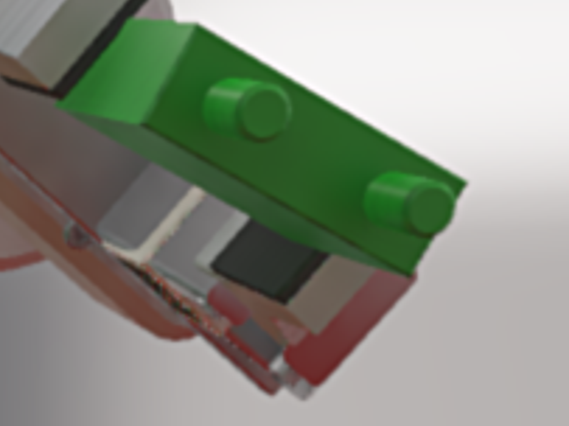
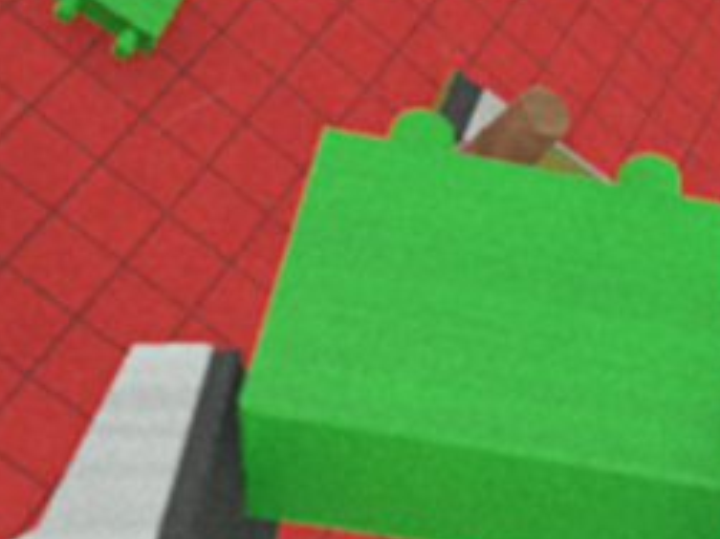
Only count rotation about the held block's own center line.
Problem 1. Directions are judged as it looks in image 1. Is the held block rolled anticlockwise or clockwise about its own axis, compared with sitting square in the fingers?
anticlockwise

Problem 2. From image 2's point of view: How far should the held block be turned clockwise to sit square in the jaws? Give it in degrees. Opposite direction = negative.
-12

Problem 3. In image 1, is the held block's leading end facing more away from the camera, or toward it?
toward
